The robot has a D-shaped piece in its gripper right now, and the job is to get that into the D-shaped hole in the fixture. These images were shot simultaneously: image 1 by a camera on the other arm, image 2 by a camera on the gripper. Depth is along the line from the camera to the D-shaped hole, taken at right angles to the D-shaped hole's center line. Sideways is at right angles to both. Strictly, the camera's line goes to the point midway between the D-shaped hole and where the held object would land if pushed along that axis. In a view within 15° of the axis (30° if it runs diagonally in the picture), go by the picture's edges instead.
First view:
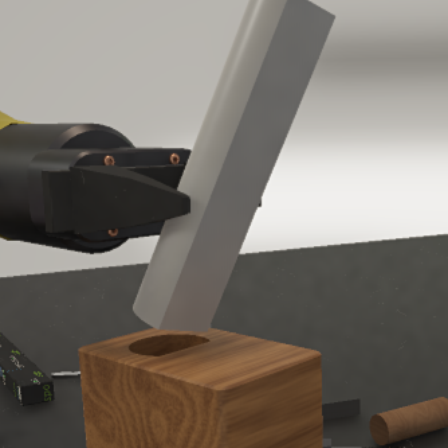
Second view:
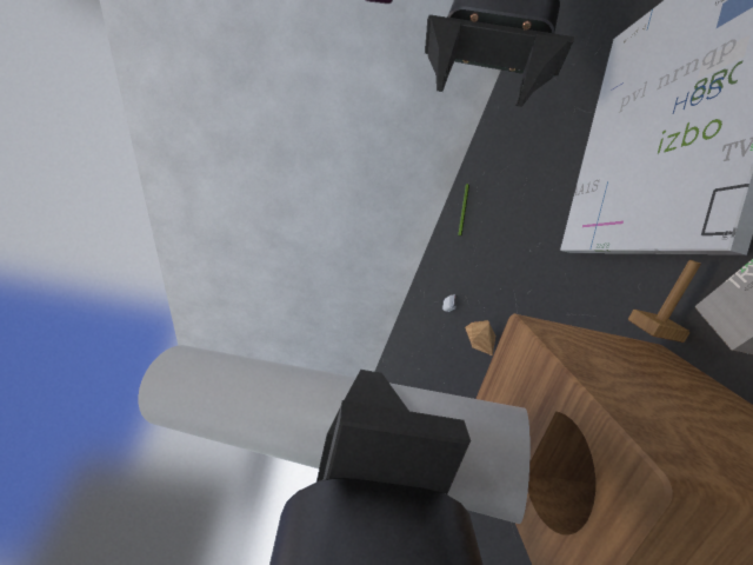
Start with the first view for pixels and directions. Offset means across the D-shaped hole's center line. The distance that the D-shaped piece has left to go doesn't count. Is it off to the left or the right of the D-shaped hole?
right
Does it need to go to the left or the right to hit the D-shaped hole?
left
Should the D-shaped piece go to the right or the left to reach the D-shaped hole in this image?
The left
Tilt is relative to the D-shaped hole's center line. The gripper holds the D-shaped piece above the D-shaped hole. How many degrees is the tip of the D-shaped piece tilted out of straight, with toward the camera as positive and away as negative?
-7°
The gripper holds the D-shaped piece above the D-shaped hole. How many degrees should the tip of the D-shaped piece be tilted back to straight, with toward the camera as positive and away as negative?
+7°
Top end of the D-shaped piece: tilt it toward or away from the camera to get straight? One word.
away
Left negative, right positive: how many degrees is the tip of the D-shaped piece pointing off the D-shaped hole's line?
-23°
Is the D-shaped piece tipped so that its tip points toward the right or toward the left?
Its tip points toward the left.
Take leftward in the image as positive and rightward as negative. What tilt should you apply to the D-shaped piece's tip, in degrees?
-23°
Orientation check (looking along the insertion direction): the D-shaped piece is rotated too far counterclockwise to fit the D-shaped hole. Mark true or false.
False
